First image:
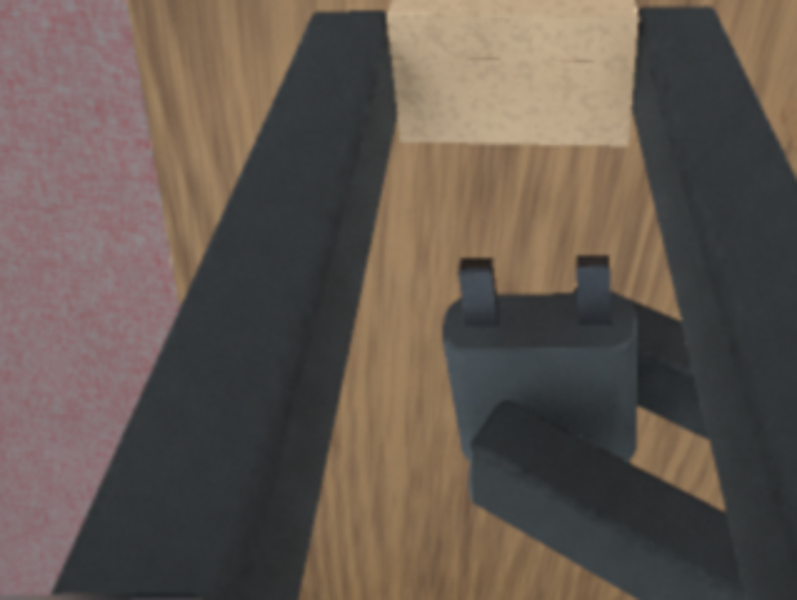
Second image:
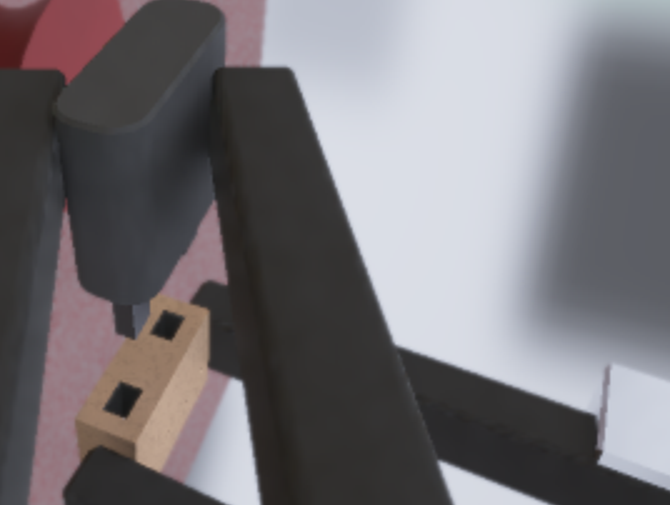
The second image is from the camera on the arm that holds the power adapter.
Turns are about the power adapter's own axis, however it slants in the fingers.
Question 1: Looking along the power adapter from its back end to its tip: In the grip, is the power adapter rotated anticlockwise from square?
no

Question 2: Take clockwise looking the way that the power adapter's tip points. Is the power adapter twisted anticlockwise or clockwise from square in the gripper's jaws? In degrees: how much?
26° clockwise

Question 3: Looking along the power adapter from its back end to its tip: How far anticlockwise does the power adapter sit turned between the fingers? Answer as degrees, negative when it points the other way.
-26
